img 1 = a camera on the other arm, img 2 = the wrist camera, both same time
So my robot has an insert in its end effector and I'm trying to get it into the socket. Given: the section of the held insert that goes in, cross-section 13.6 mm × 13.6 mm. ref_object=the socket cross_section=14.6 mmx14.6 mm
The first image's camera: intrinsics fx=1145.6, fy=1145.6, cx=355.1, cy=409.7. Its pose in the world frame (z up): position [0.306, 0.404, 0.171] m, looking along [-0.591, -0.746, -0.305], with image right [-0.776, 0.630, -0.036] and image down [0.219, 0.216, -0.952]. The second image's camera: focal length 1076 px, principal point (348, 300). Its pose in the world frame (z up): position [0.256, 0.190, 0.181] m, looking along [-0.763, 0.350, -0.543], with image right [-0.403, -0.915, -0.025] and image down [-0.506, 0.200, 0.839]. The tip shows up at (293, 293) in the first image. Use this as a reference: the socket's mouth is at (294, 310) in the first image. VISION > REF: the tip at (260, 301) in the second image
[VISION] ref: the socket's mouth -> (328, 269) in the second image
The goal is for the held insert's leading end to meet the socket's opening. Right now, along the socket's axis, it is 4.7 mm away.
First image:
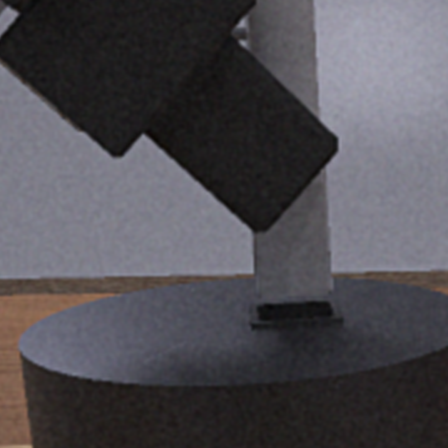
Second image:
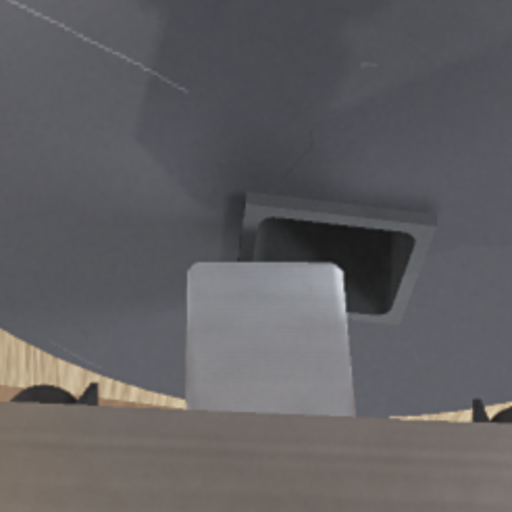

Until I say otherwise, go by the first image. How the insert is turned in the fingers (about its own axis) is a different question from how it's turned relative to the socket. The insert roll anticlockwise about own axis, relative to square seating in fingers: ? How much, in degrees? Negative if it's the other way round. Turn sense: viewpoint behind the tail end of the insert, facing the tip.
-6
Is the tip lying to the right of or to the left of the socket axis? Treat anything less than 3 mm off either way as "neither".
neither
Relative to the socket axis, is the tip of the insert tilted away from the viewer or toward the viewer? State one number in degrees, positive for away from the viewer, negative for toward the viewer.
-6
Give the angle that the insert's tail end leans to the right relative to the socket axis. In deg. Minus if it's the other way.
0
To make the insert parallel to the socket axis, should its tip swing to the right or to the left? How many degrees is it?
0°
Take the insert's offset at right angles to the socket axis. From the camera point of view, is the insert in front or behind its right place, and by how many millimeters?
In front, 6.3 mm
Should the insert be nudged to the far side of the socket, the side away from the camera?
Yes
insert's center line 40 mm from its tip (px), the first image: (280, 70)
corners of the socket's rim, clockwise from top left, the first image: (256, 304), (329, 300), (335, 316), (258, 321)
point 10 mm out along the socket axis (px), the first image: (292, 259)
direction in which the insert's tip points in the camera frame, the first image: [0.04, 0.98, 0.20]
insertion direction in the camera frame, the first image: [0.04, 0.95, 0.31]
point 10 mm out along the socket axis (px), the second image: (324, 359)
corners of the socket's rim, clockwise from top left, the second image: (259, 214), (419, 233), (388, 316), (246, 301)
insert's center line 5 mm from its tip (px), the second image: (262, 348)
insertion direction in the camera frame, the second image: [0.02, -0.84, 0.54]
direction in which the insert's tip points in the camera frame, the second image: [-0.09, -0.85, 0.52]
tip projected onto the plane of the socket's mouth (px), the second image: (263, 259)
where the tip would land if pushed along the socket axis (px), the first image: (294, 317)
